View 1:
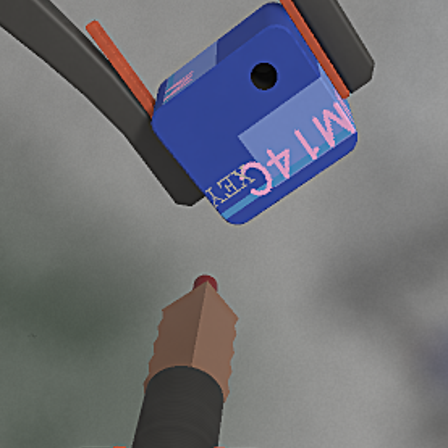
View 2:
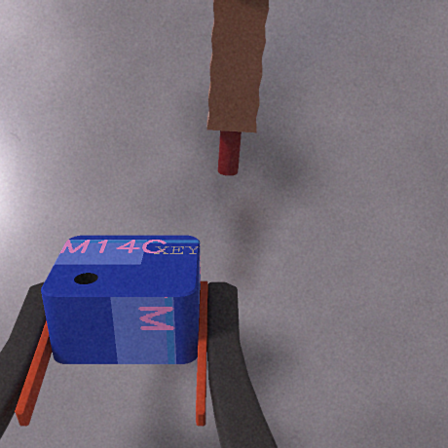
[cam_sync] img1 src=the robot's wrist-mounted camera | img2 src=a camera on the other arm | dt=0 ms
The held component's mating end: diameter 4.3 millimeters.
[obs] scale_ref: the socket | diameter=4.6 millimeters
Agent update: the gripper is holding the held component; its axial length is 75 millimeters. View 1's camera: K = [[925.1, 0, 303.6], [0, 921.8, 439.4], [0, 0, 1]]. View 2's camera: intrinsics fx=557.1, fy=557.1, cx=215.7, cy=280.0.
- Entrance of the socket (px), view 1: [264, 76]
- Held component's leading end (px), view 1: [205, 285]
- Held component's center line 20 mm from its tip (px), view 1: [194, 345]
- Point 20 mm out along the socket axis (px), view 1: [267, 115]
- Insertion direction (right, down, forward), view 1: [-0.06, -0.61, 0.79]
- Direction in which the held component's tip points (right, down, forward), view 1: [0.01, -0.62, 0.78]
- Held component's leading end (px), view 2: [227, 172]
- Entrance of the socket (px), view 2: [86, 278]
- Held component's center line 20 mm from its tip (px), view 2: [235, 72]
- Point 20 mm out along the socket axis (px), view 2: [72, 179]
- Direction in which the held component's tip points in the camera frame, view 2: [-0.06, 0.85, 0.52]
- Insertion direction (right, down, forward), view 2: [0.00, 0.87, 0.50]
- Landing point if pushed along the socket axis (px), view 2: [227, 234]
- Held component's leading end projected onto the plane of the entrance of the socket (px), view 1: [207, 248]
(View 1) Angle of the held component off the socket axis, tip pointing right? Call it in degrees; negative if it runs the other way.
4
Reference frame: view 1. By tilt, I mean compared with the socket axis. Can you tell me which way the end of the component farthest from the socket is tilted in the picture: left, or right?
Left
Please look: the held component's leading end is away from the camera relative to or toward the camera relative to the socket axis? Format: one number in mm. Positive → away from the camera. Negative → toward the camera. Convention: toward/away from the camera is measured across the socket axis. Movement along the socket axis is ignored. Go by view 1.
32.3
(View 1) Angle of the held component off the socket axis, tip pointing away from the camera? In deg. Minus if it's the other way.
-1
